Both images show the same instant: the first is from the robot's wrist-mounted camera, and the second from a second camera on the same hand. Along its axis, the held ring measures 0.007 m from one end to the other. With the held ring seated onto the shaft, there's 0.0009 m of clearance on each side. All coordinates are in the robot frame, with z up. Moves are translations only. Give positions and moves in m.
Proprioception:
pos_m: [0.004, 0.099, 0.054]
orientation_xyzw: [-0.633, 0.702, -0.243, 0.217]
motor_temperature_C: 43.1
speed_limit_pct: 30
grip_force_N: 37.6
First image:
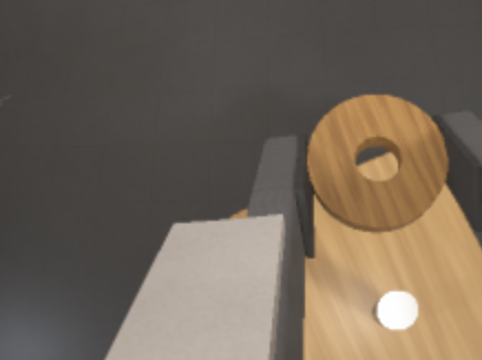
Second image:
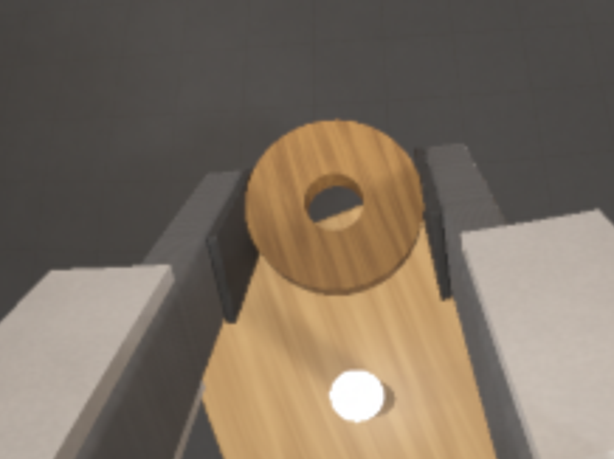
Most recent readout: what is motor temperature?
43.1 C
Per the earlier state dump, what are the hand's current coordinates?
[0.004, 0.099, 0.054]
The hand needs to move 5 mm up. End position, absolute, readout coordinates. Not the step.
[0.004, 0.099, 0.059]
